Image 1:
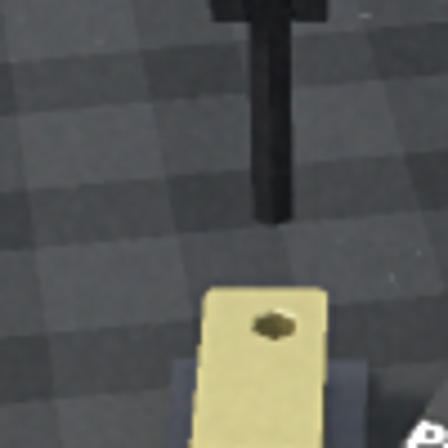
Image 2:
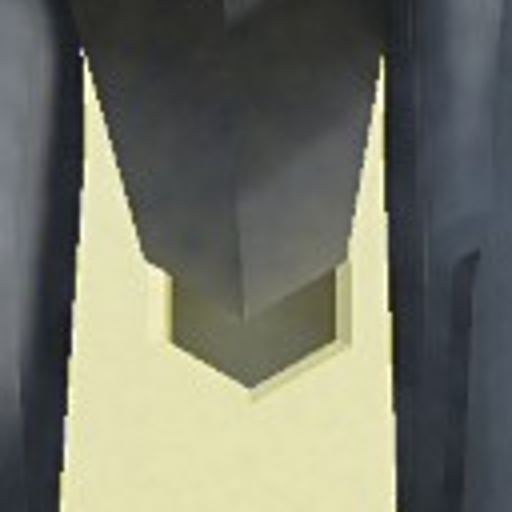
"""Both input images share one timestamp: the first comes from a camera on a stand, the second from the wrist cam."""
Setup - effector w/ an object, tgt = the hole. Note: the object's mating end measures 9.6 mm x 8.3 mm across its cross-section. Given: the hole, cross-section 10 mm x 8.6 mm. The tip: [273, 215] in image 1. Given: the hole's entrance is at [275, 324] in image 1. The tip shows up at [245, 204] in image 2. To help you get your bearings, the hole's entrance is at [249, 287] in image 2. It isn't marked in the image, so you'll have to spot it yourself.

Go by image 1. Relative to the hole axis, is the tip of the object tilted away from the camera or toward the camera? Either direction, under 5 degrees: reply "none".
none

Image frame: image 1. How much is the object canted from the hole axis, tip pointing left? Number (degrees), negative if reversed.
0.0

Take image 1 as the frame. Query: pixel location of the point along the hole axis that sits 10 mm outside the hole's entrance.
[274, 286]

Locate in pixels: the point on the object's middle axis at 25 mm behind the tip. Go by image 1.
[271, 114]

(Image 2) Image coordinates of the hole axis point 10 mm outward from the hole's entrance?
[248, 262]

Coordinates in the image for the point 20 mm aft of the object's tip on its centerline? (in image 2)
[241, 124]

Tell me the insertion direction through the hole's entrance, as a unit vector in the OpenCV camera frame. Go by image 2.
[0.01, 0.23, 0.97]

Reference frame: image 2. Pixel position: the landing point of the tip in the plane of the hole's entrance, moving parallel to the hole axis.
[249, 285]

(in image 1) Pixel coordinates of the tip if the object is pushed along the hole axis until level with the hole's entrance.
[275, 324]

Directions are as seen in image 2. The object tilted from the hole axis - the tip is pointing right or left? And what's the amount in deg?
0.0 degrees
